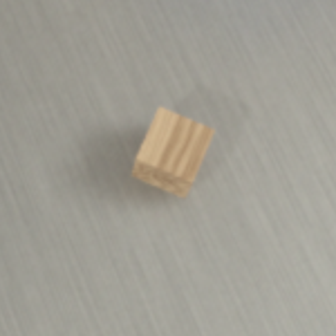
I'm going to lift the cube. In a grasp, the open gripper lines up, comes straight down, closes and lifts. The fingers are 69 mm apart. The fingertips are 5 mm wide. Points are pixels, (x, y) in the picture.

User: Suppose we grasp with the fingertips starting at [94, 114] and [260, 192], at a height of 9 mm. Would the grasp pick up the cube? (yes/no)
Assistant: yes
